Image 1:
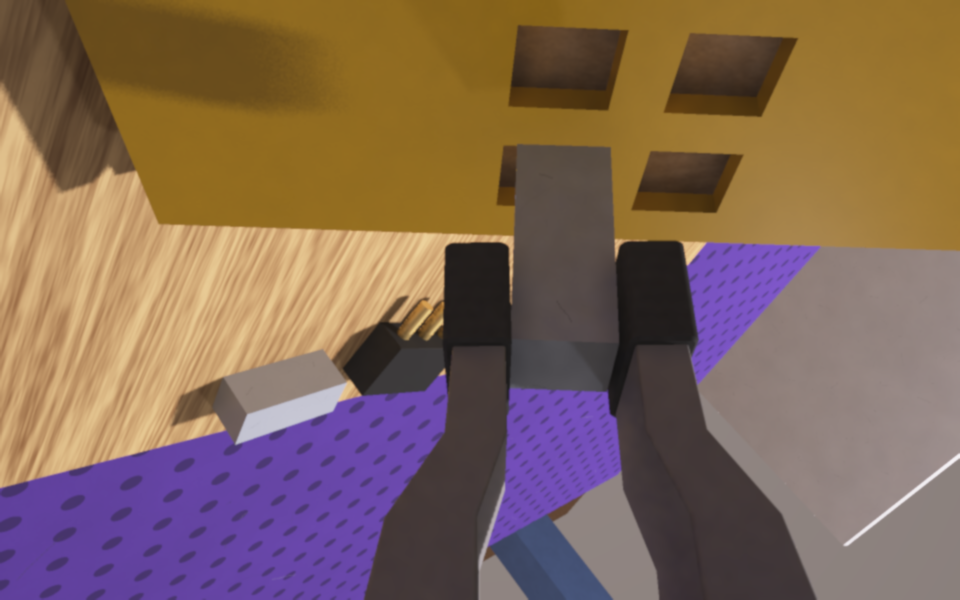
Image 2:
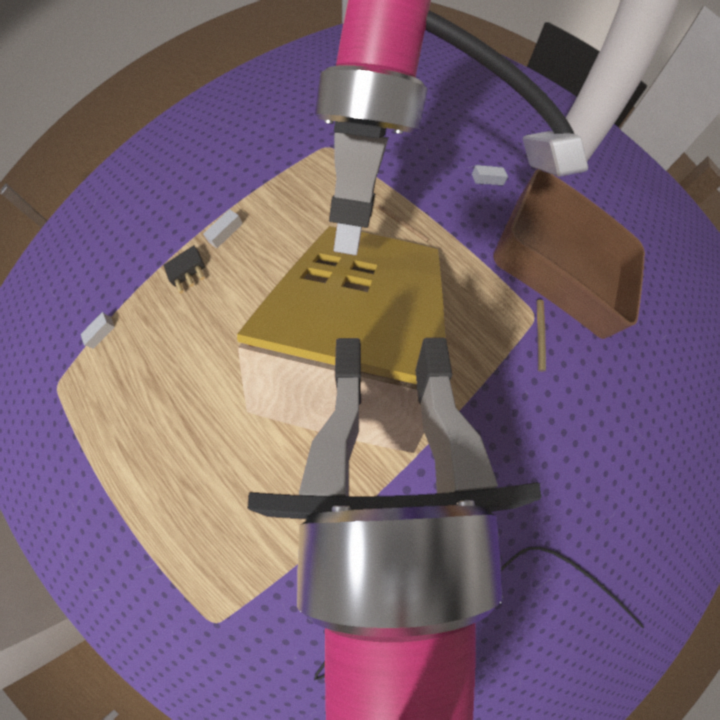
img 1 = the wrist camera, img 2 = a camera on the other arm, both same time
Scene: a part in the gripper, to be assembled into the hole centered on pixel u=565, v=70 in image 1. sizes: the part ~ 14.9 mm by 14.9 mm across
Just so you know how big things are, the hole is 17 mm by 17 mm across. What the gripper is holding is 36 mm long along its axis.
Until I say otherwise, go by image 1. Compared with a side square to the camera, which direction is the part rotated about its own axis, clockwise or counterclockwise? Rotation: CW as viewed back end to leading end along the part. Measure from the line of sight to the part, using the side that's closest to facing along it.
clockwise
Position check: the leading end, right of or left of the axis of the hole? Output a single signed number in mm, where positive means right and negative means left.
-2
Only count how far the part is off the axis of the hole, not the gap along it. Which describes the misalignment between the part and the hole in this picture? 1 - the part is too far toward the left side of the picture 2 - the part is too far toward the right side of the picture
1
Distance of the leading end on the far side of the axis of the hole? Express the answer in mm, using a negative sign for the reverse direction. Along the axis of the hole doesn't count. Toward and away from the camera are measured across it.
13
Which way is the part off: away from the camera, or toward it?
away
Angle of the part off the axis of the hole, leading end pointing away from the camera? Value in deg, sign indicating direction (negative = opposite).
1
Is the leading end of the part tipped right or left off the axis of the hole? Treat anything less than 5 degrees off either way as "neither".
neither
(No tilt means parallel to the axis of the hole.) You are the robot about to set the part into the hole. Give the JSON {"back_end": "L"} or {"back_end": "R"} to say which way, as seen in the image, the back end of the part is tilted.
{"back_end": "L"}
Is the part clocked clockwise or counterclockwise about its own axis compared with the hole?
counterclockwise
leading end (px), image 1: [560, 176]
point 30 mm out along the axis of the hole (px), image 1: [577, 218]
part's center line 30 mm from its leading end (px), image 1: [560, 330]
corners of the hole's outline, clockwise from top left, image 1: [517, 25], [628, 30], [608, 110], [508, 106]
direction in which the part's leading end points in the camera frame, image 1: [0.05, -0.84, 0.54]
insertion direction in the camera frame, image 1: [0.00, -0.84, 0.54]
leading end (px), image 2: [346, 249]
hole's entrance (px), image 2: [363, 267]
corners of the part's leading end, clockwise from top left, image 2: [337, 244], [358, 248], [356, 254], [333, 251]
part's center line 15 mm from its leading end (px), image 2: [349, 228]
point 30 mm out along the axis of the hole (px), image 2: [370, 226]
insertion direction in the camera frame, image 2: [-0.15, 0.75, 0.65]
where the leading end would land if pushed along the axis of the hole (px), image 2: [344, 263]
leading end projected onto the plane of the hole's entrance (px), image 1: [557, 129]
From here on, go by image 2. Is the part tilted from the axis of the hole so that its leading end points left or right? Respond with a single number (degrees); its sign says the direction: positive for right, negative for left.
0
